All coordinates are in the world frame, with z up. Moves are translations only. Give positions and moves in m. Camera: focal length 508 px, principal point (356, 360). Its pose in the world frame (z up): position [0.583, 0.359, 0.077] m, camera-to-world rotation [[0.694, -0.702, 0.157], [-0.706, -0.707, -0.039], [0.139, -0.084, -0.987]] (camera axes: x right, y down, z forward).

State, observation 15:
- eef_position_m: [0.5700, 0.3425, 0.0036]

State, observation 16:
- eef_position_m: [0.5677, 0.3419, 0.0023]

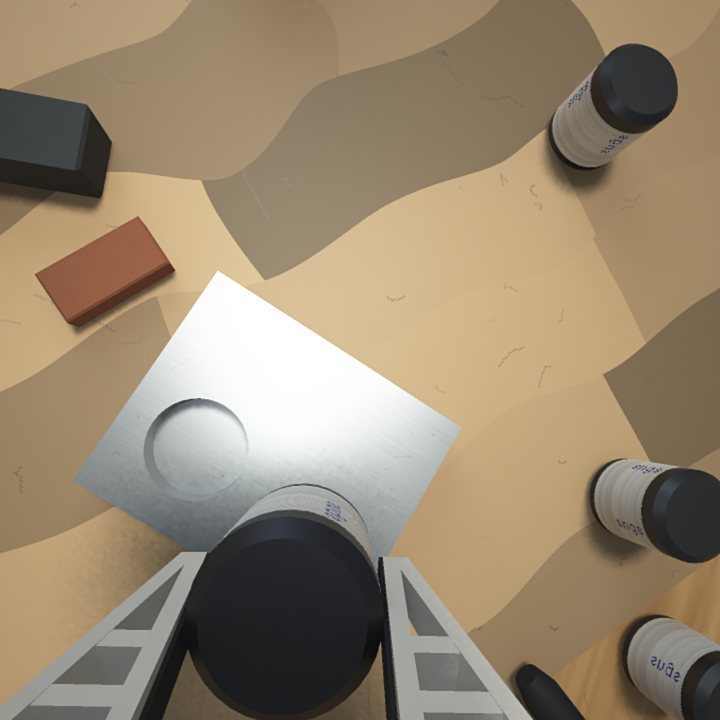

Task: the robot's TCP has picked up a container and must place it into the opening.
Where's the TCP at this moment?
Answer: [0.5677, 0.3419, 0.0023]
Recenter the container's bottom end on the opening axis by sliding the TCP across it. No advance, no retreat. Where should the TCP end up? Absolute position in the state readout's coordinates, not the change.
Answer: [0.5604, 0.3695, 0.0023]
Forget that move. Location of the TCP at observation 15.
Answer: [0.5700, 0.3425, 0.0036]
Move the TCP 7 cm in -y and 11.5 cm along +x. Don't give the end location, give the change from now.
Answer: [0.1150, -0.0700, 0.0000]
